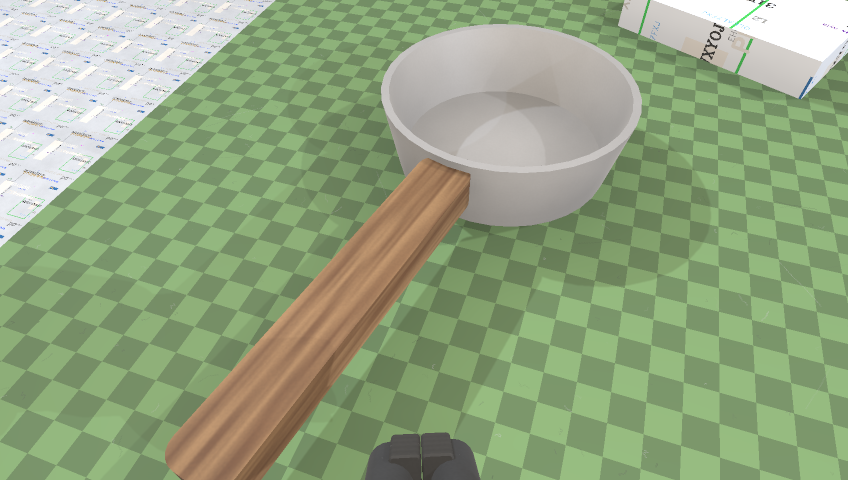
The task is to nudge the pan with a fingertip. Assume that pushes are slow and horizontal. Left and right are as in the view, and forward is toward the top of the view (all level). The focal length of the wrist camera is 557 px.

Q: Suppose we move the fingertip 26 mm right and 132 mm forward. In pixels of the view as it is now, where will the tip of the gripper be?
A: [484, 141]

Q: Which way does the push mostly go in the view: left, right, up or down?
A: up

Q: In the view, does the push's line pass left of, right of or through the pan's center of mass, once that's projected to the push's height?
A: Through it

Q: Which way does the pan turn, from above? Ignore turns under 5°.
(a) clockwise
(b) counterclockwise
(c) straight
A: c

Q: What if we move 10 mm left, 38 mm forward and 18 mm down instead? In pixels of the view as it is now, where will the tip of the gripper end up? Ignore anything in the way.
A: [393, 366]

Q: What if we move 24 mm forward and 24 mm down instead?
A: [422, 413]
